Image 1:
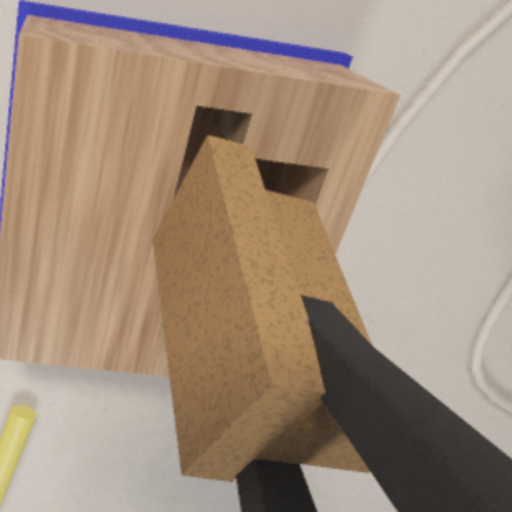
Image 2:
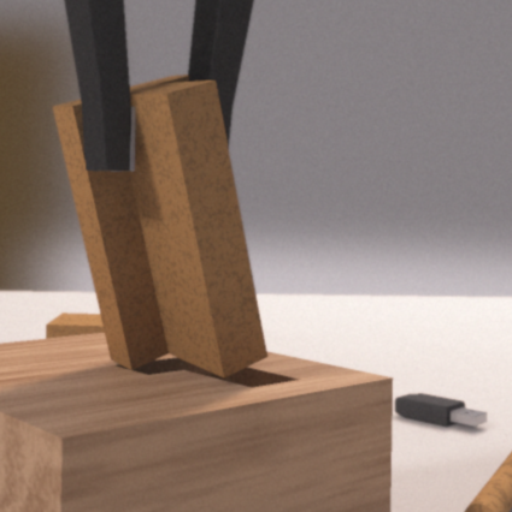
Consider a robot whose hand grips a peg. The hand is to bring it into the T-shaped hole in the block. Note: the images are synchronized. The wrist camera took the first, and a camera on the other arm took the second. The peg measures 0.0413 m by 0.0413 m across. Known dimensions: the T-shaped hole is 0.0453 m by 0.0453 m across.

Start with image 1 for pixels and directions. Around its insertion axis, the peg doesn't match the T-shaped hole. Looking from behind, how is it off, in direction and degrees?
Clockwise by 8°
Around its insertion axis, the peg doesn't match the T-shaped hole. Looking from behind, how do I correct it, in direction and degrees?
Counter-clockwise by 8°
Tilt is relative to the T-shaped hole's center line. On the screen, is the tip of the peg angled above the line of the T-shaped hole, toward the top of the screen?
Yes
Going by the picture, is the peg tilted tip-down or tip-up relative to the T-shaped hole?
tip-up
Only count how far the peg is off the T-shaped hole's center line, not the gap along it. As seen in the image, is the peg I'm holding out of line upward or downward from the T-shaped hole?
downward
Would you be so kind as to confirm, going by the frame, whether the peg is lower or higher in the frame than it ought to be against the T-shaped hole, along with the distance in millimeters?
Lower, 4 mm
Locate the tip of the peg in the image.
(240,205)
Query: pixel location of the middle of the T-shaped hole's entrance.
(249,188)
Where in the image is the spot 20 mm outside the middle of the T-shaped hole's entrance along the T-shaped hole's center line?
(268,214)
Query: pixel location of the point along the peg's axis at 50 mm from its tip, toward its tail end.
(278,339)
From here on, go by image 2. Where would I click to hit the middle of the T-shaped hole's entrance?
(221,369)
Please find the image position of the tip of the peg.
(204,350)
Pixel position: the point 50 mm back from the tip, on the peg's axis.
(170,187)
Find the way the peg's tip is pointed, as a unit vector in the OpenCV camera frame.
[0.20, 0.96, 0.20]
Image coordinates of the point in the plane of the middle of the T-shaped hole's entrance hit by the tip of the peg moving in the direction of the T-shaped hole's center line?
(203,369)
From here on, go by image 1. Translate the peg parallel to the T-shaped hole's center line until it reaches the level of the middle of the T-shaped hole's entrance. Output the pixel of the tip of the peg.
(235,198)
